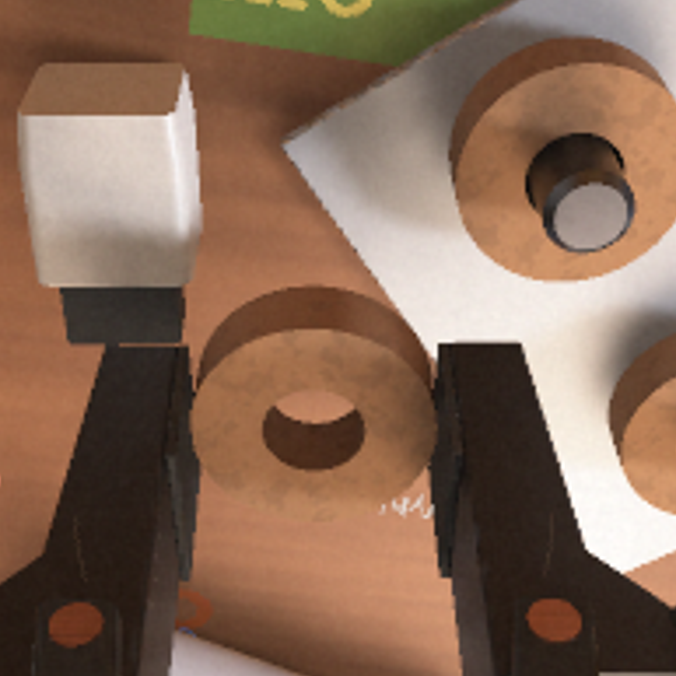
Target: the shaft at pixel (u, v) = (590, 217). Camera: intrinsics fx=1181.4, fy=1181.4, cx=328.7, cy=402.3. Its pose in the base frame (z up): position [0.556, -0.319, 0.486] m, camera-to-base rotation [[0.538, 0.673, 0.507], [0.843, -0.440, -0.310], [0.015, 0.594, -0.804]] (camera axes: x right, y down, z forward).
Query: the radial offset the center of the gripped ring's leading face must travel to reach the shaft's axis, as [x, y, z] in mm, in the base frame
[-1.0, 37.2, 0.0]
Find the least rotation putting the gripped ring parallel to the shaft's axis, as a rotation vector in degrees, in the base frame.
[-2, 0, 0]
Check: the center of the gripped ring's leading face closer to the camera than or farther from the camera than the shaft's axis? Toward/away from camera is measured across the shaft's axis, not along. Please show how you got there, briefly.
Leading end at (315, 384), shaft at (590, 217)
Gap along the axis ≈ 2.3 mm
Pushed straight on, it lands at (314, 373)
Its miss has a component of 102.0 px farther from the camera
Scale that way ≈ 7.3 px/mm
Offset = 102.0 / 7.3 = 14.0 mm
Final answer: Farther
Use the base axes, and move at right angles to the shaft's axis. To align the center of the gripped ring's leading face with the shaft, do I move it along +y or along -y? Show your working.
Move right ≈ 34.5 mm, along [0.35, 0.94, 0.00]
Move farther from the camera ≈ -14.0 mm, along [0.94, -0.35, 0.00]
y: 34.5 × 0.94 + -14.0 × -0.35 = 37.3 mm
Final answer: +y
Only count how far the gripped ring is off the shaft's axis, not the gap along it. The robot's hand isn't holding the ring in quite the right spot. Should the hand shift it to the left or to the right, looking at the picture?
It should shift it to the right.
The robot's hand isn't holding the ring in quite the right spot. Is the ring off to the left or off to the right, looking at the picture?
It's off to the left.
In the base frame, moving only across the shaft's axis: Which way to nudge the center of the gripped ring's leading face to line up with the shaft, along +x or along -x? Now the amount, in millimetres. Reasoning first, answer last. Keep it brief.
Move right ≈ 34.5 mm, along [0.35, 0.94, 0.00]
Move farther from the camera ≈ -14.0 mm, along [0.94, -0.35, 0.00]
x: 34.5 × 0.35 + -14.0 × 0.94 = -1.1 mm
Final answer: -x, 1.1 mm
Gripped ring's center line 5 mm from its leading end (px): (314, 410)
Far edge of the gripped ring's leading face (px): (338, 471)
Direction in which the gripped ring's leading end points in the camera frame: [0.01, -0.61, 0.80]
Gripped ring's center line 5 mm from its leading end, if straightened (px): (315, 409)
